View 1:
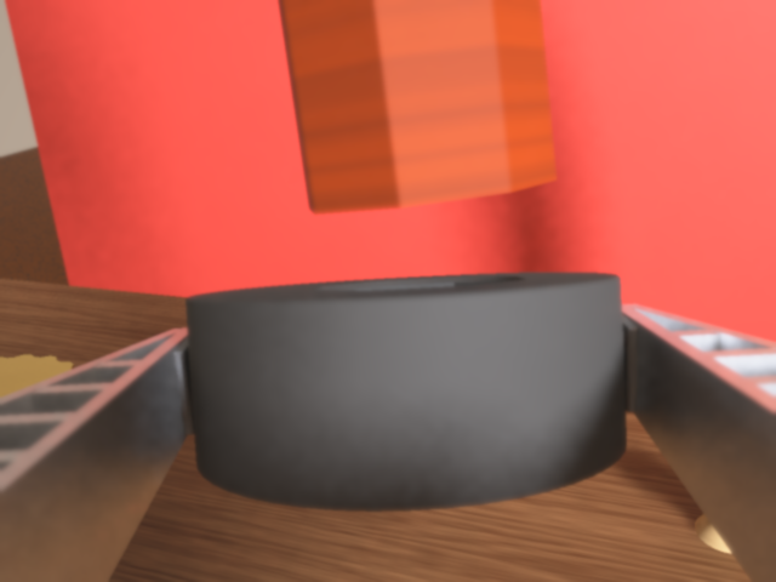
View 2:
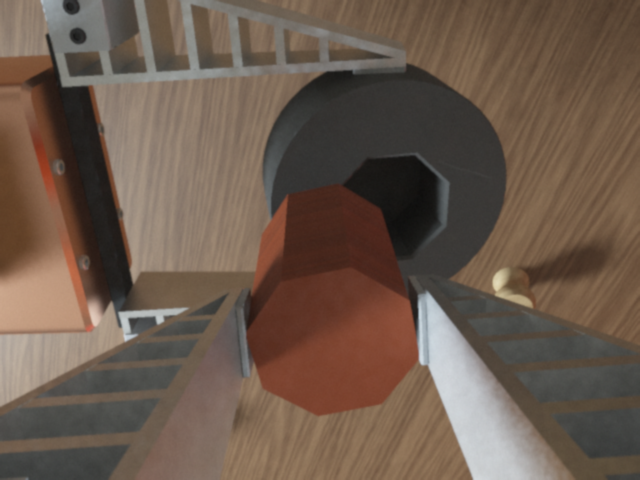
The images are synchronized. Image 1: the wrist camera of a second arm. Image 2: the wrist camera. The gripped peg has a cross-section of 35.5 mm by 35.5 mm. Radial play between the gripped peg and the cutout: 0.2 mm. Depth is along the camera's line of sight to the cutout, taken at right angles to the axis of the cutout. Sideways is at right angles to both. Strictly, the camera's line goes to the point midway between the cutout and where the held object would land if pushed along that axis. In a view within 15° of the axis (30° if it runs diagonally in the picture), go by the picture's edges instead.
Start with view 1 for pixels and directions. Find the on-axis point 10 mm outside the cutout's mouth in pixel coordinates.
[416, 229]

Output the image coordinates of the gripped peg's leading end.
[427, 194]

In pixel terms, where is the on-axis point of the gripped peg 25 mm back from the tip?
[406, 24]

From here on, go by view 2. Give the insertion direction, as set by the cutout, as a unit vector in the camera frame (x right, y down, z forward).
[-0.16, -0.46, 0.88]

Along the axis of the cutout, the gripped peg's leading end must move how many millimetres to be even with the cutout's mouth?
14.4 mm

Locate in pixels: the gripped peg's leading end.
[326, 244]

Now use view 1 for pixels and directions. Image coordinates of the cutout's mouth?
[419, 283]

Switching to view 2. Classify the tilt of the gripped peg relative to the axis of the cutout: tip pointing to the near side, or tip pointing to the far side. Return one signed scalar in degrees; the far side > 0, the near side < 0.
+7

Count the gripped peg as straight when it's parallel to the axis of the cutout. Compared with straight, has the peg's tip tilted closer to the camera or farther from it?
Farther from the camera.

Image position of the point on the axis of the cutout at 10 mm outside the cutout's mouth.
[399, 224]

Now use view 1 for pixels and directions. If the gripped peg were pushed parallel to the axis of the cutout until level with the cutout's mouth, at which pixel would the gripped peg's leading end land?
[432, 289]

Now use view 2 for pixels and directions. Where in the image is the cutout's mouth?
[391, 210]

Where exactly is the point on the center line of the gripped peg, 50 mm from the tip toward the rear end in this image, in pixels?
[333, 336]

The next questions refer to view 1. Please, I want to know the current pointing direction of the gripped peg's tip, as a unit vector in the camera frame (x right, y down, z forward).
[0.13, 0.98, 0.18]

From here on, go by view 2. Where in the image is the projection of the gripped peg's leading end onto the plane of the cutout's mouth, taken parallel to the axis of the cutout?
[318, 223]

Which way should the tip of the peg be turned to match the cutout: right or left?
Left

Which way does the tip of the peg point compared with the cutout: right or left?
Right
